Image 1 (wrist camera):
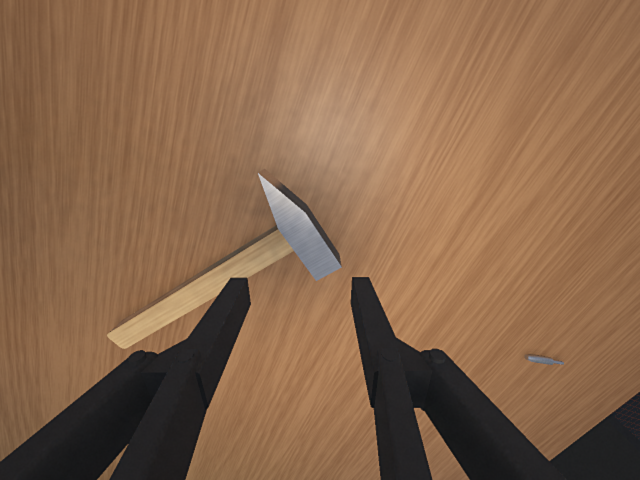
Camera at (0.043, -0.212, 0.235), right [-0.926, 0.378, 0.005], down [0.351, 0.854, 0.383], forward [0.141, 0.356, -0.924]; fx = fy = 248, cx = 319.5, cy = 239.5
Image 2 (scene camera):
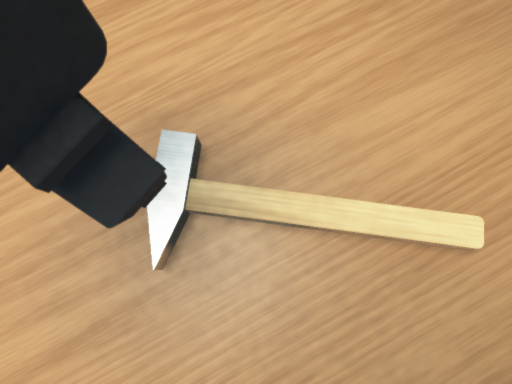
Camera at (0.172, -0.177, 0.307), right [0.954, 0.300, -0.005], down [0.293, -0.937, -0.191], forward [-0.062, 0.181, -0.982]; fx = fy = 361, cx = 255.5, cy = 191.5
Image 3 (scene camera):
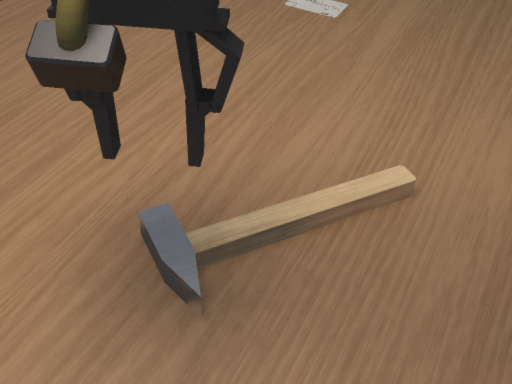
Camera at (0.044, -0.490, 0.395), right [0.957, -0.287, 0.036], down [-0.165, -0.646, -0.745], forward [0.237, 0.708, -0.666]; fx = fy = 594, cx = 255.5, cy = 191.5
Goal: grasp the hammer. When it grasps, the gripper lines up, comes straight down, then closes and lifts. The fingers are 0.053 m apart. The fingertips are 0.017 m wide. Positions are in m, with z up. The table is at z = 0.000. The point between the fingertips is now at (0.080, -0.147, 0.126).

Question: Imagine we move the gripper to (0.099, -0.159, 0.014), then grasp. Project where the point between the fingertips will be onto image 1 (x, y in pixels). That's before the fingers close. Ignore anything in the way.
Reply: (283, 218)

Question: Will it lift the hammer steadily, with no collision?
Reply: No

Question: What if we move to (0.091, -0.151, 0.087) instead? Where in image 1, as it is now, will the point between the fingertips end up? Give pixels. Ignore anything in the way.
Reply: (286, 259)

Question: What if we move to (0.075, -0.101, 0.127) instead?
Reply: (340, 352)
